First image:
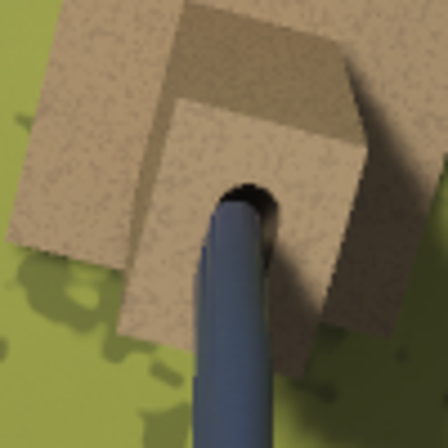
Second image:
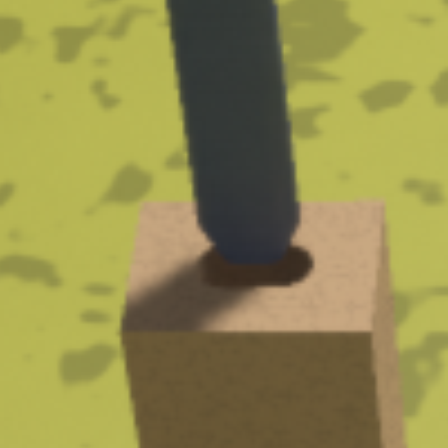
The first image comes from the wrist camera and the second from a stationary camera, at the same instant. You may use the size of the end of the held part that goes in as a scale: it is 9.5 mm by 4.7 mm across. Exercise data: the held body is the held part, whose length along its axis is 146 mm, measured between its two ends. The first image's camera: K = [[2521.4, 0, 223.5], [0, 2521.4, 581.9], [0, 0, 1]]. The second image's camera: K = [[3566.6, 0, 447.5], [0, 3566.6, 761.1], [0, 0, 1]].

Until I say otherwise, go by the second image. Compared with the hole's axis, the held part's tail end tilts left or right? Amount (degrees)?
0 deg
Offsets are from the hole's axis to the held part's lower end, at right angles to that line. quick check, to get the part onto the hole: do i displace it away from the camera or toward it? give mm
toward the camera, 1 mm
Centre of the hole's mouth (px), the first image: (240, 241)
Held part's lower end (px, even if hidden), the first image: (227, 240)
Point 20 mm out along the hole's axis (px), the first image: (243, 297)
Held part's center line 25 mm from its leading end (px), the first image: (229, 312)
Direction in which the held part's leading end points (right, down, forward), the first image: [-0.01, -0.36, 0.93]
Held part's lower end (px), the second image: (253, 253)
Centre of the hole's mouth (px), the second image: (253, 265)
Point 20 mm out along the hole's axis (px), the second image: (231, 91)
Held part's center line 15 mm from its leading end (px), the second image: (236, 124)
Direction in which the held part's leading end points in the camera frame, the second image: [0.06, 0.65, 0.75]
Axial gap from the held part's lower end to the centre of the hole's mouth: 0 mm
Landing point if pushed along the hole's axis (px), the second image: (253, 256)
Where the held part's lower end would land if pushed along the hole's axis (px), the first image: (227, 239)
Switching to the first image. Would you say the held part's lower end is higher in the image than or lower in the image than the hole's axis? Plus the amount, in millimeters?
0 mm
